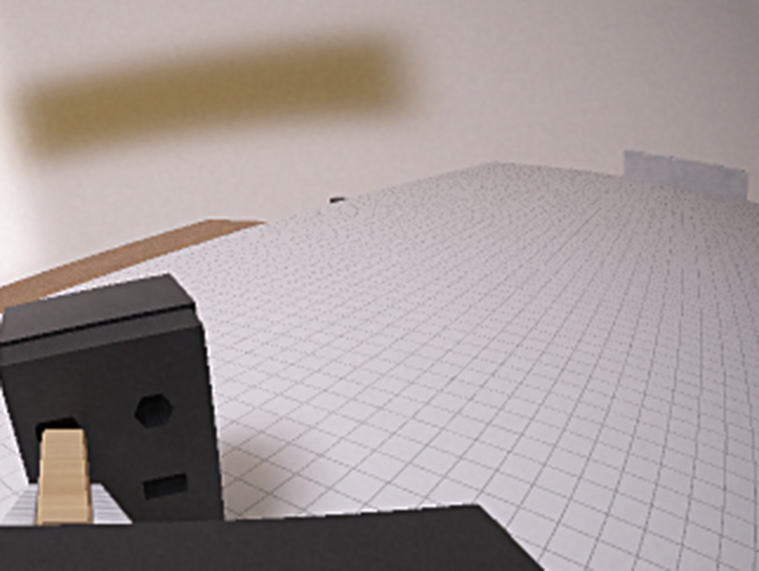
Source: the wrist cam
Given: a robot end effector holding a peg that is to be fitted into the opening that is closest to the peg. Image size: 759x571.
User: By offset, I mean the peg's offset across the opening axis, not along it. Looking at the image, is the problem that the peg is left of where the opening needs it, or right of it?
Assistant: It's right of it.
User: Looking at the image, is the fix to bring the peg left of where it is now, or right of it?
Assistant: The fix is to bring it left.
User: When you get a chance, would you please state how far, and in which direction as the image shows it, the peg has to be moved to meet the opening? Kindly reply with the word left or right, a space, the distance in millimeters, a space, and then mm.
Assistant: left 2 mm
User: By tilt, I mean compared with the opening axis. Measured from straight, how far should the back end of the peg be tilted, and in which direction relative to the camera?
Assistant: 3°, away from the camera
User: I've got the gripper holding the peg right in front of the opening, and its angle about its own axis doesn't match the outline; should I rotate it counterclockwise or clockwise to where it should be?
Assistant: Rotate it 12° counterclockwise.
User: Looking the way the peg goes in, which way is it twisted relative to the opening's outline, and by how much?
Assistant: Clockwise, 12°
